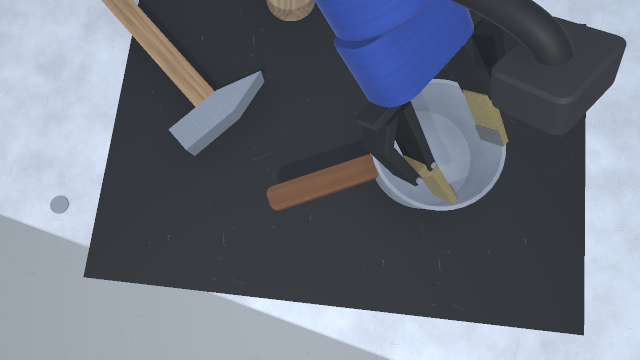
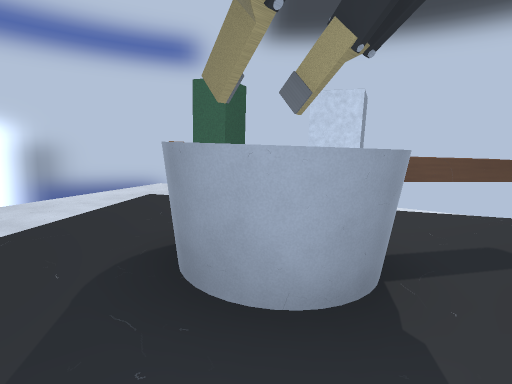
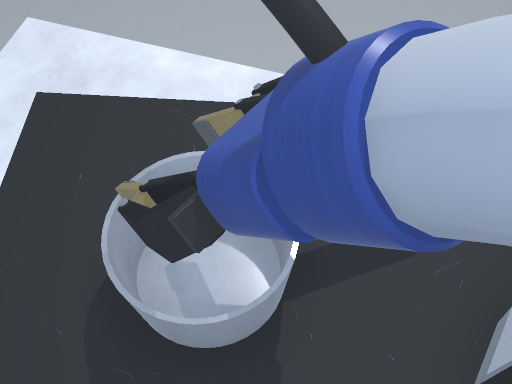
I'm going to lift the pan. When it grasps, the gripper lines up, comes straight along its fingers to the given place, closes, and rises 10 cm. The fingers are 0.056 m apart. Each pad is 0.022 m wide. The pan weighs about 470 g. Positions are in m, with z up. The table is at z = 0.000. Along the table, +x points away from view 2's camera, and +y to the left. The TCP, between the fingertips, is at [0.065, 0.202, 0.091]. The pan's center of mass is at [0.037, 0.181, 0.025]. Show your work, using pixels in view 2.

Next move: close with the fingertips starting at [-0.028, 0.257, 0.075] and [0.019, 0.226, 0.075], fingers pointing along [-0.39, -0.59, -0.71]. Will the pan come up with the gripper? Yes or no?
Open fingertips: [74, 94] and [203, 114]
Their height above the table: 0.075 m
Way in: clear.
Between the pads: nothing. They close 0.008 m short of it.
Answer: No
